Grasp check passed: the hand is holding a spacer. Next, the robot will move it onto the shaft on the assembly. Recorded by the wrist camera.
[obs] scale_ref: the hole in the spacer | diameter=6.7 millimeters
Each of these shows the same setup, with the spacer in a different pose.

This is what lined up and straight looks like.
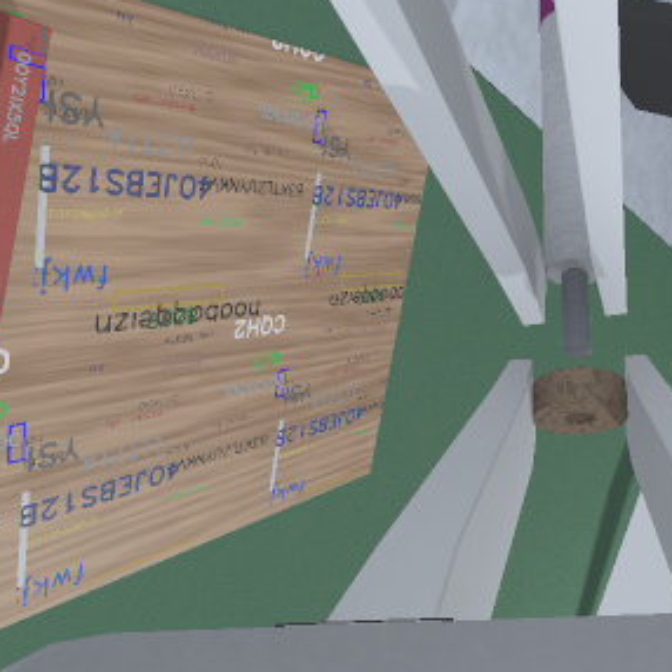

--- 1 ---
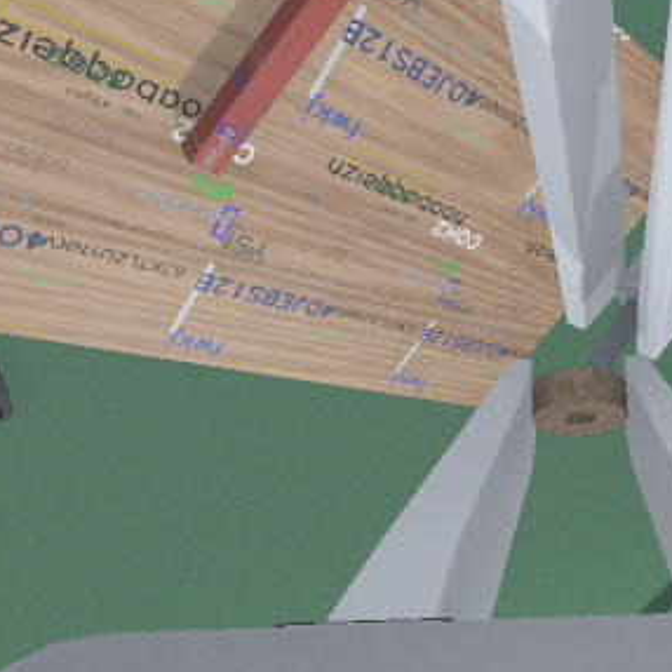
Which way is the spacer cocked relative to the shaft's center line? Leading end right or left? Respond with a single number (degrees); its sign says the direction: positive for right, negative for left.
-33
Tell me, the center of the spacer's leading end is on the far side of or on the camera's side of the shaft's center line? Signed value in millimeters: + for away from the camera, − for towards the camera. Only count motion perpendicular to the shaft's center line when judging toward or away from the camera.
-5.6

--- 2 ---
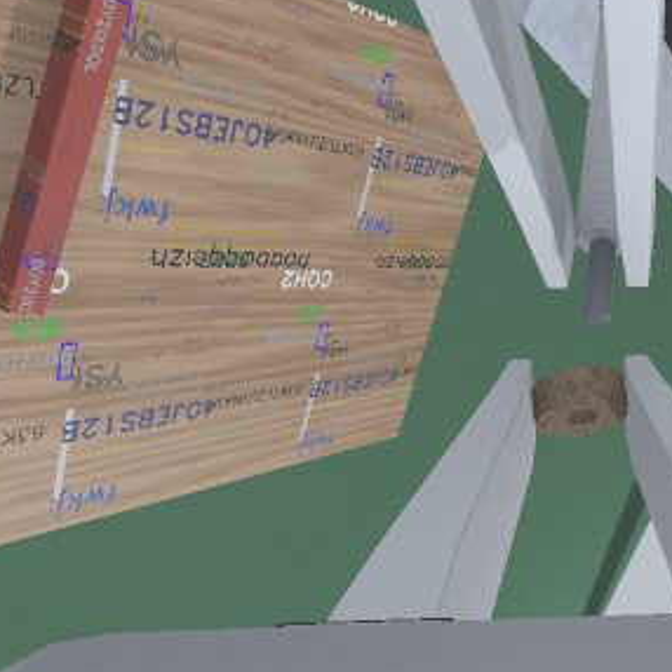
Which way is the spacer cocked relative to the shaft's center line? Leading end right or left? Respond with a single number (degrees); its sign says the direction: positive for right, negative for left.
-15
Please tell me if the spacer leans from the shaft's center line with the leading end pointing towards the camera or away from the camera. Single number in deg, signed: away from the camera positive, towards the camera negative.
1
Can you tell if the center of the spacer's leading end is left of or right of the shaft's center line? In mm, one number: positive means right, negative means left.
-2.9
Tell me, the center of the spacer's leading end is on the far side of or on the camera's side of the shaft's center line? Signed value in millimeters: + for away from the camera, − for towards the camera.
-1.1

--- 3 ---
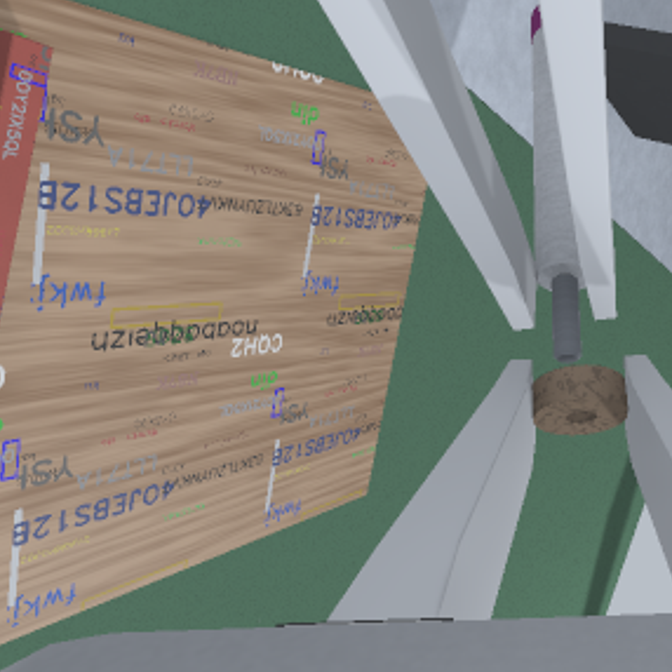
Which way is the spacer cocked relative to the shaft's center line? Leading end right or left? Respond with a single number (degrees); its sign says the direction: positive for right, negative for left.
-3
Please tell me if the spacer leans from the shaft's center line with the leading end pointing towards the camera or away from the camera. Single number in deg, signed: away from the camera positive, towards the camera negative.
0
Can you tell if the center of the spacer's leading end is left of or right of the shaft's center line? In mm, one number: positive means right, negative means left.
2.1
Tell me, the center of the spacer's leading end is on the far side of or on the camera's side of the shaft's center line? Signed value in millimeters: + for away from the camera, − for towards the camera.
-0.1

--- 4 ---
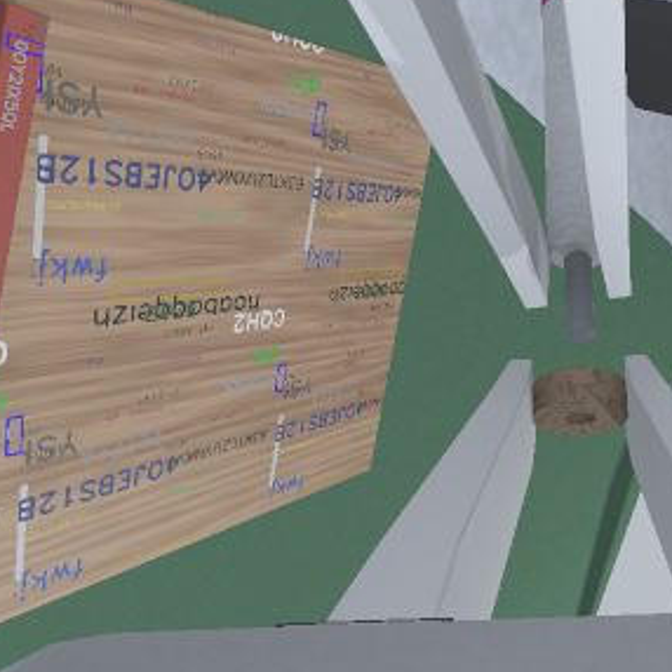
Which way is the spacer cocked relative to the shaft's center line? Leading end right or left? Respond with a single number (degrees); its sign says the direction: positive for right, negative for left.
0
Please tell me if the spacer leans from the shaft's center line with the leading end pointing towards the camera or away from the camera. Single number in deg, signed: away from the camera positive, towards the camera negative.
0
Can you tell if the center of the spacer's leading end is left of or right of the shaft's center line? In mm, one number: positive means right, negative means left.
-0.8
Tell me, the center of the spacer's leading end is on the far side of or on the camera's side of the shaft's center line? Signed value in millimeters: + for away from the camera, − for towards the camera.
3.6

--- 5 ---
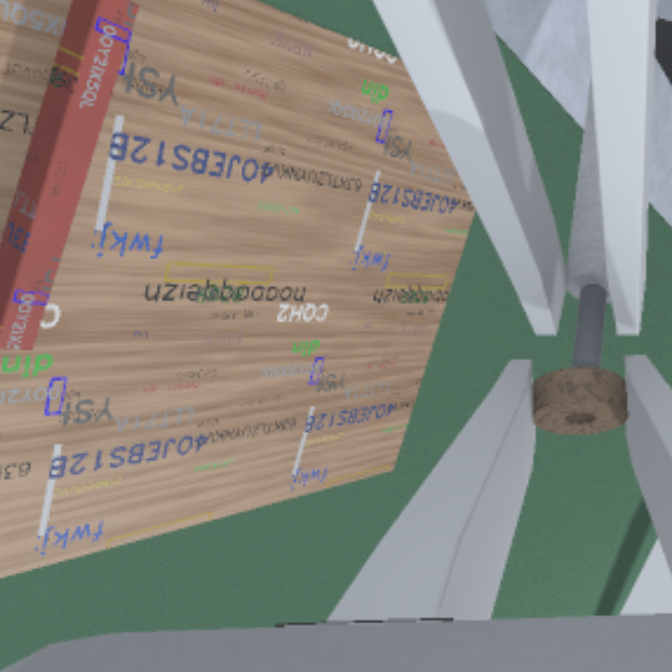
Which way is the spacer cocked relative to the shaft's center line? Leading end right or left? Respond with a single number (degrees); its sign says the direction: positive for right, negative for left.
-8
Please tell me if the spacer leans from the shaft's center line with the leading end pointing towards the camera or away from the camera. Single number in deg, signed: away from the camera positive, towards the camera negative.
-1
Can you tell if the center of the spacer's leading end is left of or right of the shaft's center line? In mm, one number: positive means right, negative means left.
-1.0
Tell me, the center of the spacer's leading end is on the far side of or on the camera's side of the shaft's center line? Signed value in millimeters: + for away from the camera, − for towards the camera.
-0.8

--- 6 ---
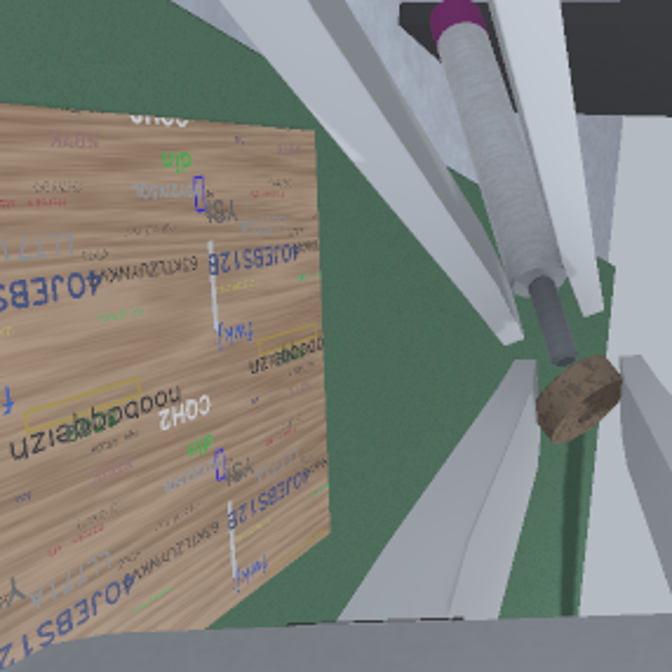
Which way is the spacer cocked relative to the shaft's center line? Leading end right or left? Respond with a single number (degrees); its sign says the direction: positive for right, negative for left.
-20
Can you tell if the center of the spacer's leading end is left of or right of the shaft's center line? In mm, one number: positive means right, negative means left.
-1.0
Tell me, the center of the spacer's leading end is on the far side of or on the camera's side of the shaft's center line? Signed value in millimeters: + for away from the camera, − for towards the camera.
1.3
